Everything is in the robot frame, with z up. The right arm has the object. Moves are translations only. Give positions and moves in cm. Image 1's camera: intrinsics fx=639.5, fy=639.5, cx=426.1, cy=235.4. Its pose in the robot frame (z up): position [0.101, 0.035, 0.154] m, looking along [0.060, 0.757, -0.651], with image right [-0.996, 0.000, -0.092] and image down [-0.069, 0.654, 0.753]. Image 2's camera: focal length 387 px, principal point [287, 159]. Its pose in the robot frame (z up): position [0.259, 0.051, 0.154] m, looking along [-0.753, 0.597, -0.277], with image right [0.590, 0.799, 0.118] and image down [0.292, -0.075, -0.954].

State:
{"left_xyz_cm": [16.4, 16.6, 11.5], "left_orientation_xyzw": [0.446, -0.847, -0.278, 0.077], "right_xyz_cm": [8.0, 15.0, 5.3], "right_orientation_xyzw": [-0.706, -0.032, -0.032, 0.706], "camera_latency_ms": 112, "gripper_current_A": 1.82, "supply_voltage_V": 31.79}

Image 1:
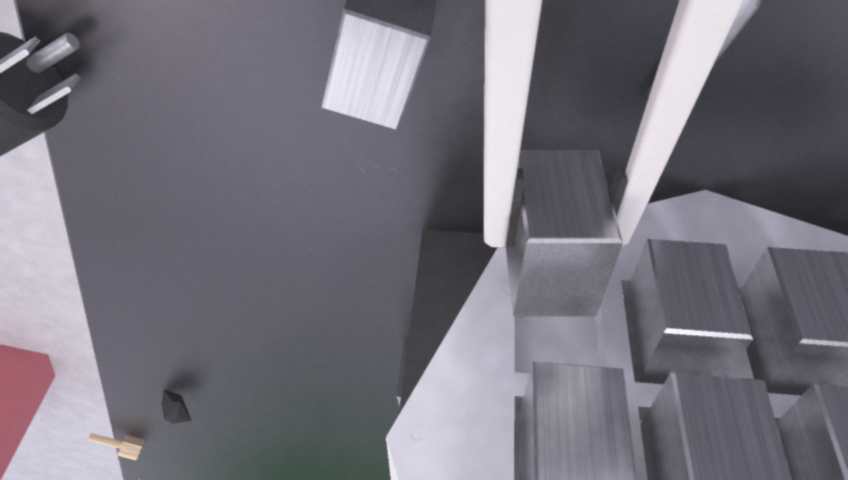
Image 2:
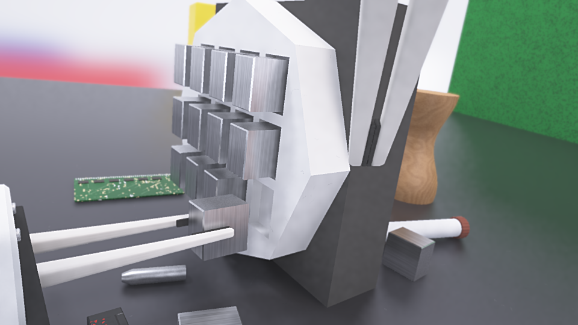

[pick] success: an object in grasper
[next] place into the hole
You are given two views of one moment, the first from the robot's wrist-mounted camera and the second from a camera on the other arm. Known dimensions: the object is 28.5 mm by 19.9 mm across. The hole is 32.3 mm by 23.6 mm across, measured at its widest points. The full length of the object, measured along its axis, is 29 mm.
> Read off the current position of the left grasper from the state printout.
[16.4, 16.6, 11.5]
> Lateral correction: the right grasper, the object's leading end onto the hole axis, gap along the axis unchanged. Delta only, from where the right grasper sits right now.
[-0.5, 0.0, 0.4]
